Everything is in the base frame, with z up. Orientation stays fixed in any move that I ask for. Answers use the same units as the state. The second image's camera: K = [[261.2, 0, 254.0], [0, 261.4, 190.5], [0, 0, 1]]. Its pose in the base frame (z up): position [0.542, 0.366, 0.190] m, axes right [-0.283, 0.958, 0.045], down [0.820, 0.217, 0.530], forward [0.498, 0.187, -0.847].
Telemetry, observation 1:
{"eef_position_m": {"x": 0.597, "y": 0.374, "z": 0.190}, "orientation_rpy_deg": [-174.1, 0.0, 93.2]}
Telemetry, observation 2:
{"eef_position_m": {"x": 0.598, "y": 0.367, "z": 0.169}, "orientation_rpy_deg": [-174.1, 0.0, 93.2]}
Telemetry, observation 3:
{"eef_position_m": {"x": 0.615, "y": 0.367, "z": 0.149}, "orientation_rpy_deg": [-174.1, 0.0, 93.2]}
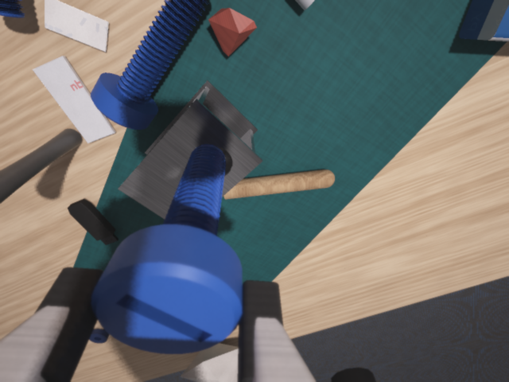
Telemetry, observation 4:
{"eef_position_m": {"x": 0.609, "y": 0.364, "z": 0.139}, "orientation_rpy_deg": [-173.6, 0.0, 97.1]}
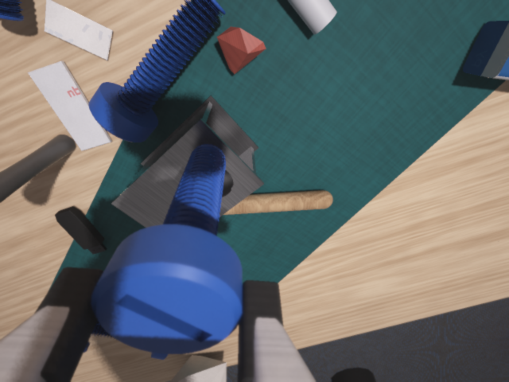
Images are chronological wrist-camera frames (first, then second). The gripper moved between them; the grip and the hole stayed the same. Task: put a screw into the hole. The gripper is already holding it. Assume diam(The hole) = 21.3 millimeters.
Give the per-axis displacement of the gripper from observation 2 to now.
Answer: {"x": 0.011, "y": -0.003, "z": -0.030}
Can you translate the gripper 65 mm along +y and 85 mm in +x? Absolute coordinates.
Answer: {"x": 0.694, "y": 0.429, "z": 0.139}
